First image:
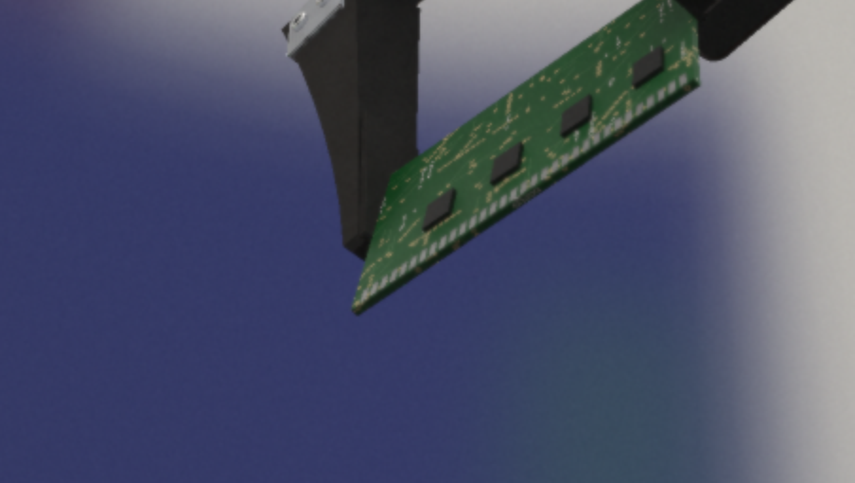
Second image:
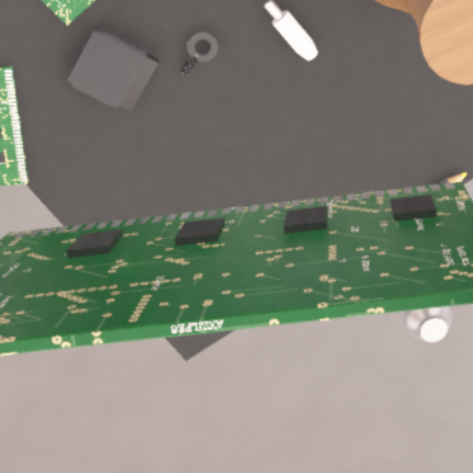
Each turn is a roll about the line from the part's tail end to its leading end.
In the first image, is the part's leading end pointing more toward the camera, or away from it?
toward
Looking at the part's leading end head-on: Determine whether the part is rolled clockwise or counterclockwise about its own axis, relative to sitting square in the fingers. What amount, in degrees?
7° clockwise
